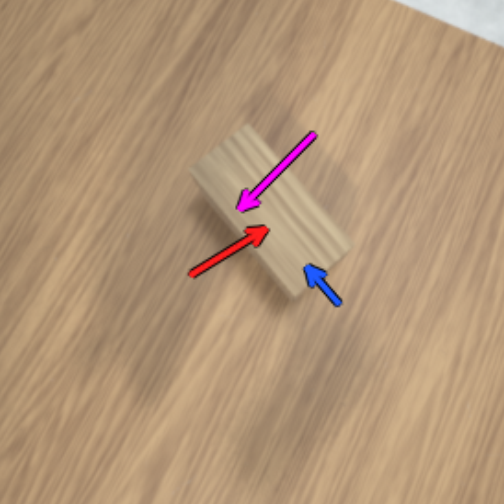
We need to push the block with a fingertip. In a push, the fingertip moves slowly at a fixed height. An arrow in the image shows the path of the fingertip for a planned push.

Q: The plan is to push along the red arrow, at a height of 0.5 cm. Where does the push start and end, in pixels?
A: From (192, 274) to (264, 229)

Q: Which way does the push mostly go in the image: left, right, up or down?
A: right

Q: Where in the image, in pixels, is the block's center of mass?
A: (271, 217)

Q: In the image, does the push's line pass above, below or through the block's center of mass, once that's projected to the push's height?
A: Through it

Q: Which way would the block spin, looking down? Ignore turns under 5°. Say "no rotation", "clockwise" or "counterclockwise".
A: no rotation
